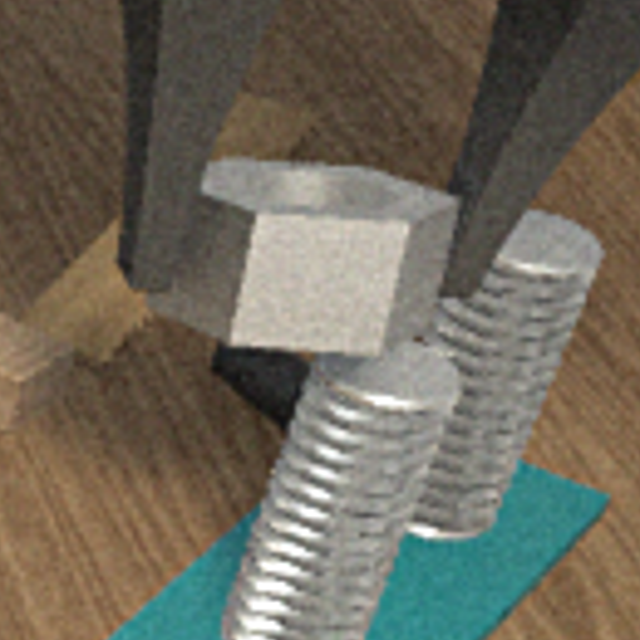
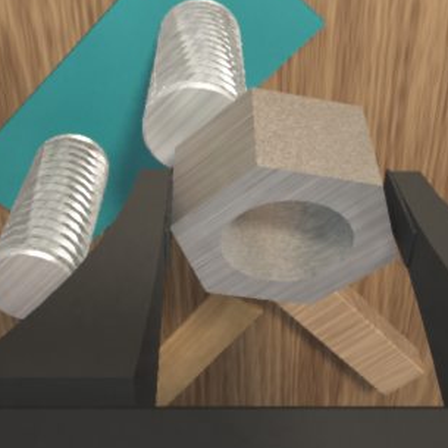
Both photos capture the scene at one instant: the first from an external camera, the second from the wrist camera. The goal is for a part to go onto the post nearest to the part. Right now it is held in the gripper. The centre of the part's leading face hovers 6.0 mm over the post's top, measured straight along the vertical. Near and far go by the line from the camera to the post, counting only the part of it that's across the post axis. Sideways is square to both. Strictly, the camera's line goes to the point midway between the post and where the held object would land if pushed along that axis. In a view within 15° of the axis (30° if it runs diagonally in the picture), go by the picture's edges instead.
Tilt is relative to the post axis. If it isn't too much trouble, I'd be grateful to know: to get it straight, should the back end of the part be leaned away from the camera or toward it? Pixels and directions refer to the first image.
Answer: Toward

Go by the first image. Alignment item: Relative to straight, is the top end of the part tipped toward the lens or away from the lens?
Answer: The top end is tipped 12° away from the lens.

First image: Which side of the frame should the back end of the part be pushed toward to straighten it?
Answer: Right

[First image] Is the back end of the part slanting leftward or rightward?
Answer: It slants leftward.

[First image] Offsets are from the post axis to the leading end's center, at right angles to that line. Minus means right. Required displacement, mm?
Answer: -17.5 mm

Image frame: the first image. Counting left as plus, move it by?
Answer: -17.5 mm

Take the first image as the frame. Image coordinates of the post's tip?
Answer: (388, 366)

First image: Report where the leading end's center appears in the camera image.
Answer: (285, 318)

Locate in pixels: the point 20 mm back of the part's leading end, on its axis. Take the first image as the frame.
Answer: (313, 192)

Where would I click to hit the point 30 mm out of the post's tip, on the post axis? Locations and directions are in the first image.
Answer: (452, 193)

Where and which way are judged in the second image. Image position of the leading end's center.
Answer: (278, 163)

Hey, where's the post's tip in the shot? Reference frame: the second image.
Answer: (195, 132)

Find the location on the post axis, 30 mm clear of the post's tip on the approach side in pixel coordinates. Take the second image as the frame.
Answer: (191, 220)

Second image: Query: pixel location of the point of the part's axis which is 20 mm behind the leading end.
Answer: (286, 241)

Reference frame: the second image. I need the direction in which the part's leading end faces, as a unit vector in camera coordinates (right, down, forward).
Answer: [-0.01, -0.65, 0.76]

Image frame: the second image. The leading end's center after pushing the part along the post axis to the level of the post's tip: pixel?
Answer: (276, 148)

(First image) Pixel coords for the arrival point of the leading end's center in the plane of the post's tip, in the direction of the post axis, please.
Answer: (274, 351)
